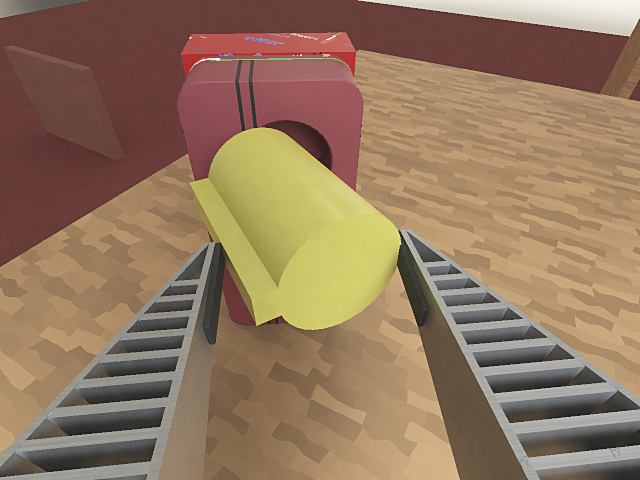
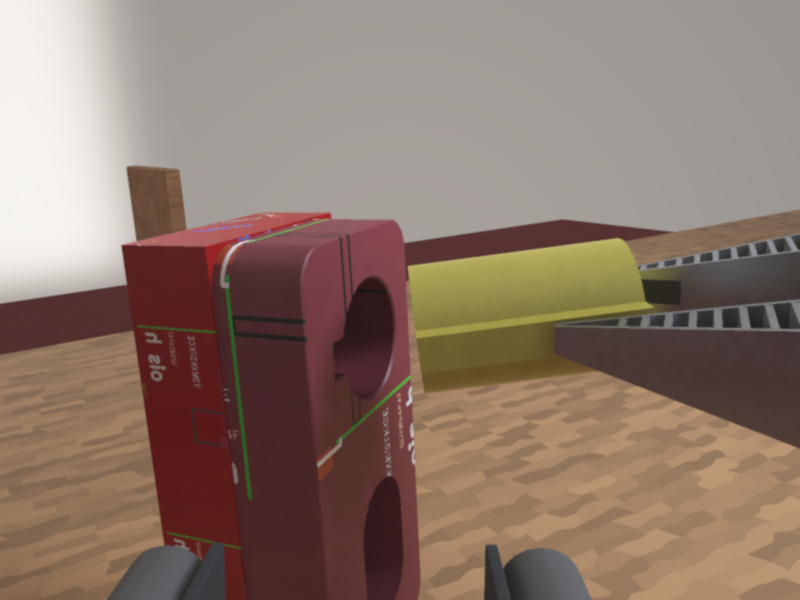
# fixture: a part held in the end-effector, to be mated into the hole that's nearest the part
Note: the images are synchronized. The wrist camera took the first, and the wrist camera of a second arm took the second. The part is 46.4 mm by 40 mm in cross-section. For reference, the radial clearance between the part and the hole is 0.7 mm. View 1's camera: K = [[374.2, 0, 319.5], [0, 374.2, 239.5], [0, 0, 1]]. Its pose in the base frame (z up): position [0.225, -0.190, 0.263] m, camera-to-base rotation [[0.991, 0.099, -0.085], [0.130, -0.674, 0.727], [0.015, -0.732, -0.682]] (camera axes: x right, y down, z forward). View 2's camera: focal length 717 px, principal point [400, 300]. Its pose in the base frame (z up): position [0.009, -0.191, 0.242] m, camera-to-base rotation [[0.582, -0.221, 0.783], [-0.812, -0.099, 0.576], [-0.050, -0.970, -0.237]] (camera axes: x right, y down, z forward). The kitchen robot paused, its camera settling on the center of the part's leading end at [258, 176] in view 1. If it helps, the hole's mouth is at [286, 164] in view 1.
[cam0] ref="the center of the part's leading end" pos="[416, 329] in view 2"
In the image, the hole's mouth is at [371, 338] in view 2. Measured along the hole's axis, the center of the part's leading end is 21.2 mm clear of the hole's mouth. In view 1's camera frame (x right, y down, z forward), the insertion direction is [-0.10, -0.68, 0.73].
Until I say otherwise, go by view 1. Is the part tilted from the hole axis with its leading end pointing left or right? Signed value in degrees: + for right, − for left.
-22
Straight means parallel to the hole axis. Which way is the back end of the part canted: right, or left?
It's canted right.
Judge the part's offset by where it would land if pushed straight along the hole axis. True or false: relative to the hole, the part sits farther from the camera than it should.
False
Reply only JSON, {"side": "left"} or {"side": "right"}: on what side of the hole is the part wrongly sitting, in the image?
{"side": "left"}
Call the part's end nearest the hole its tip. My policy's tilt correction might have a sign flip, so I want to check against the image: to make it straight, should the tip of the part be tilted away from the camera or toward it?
The tip should be tilted toward the camera.
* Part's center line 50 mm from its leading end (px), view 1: [317, 246]
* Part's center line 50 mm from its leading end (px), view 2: [576, 309]
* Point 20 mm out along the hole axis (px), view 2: [426, 342]
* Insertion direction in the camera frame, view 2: [-0.92, -0.05, 0.38]
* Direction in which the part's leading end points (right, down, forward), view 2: [-0.99, 0.13, 0.03]
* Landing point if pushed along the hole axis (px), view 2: [355, 325]
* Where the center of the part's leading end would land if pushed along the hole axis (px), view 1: [259, 150]
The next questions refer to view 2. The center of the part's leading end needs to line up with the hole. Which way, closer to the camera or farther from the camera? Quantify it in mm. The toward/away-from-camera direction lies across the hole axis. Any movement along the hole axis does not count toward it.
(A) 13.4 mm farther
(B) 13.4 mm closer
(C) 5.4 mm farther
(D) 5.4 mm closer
A
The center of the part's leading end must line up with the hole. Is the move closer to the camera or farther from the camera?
Farther
